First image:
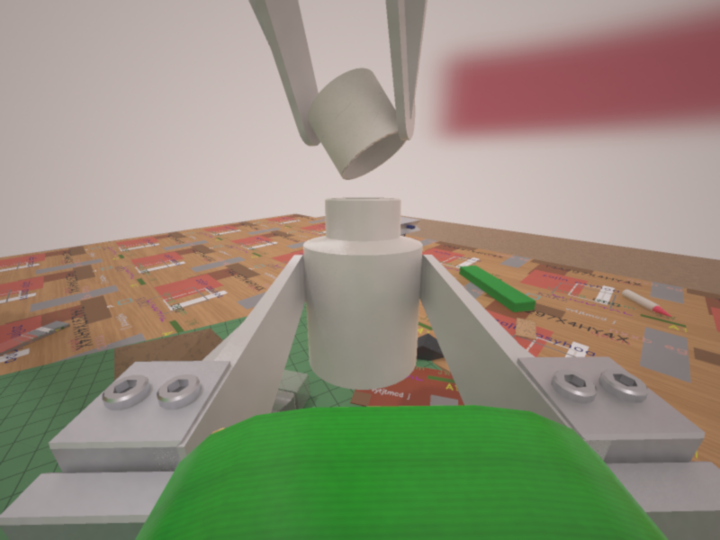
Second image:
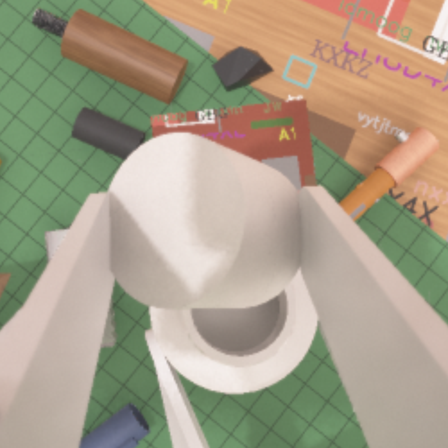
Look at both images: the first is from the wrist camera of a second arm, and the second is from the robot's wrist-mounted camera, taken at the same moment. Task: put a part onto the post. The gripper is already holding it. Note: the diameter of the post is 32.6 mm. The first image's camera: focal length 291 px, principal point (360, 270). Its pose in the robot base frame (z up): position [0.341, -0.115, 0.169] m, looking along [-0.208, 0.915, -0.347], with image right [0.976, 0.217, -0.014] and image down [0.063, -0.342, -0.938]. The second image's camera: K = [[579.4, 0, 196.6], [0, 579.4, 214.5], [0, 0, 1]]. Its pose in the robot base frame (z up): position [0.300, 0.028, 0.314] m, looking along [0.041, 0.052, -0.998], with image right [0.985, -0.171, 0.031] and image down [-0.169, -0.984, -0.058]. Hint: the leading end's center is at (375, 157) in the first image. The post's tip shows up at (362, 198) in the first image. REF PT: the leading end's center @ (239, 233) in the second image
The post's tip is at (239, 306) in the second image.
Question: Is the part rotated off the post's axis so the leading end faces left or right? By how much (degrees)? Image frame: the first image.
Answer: 31° right
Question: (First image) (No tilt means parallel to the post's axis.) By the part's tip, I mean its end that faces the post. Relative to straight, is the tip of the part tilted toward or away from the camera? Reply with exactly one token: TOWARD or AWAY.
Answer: TOWARD
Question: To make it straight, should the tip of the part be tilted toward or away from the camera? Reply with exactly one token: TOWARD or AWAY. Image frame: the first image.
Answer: AWAY
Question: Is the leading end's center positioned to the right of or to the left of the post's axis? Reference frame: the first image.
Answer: right
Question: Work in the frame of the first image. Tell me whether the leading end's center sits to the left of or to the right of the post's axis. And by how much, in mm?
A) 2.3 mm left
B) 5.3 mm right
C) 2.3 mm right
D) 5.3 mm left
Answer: B
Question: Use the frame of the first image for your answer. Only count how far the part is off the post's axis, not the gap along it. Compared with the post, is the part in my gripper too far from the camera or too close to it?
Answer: It's too far from the camera.
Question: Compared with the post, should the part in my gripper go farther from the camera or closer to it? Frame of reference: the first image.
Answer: It should go closer to the camera.
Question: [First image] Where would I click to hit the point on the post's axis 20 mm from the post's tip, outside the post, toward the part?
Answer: (363, 147)
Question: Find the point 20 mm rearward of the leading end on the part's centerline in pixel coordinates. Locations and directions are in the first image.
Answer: (353, 120)
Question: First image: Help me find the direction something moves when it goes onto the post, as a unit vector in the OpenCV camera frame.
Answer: [0.00, 0.97, 0.26]
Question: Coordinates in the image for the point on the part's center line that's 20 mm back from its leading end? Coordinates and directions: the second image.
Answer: (195, 224)
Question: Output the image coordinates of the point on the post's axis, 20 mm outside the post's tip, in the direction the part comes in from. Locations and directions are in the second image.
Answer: (245, 306)
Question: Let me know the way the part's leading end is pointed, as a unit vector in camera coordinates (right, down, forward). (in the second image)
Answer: [0.55, 0.13, 0.83]
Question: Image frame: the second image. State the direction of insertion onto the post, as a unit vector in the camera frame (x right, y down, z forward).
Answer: [-0.01, 0.15, 0.99]
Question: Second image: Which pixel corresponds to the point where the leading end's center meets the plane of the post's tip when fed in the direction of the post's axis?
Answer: (234, 241)
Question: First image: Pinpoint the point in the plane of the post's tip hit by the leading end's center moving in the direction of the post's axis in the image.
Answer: (374, 197)
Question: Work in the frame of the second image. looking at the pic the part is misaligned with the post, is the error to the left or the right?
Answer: to the left
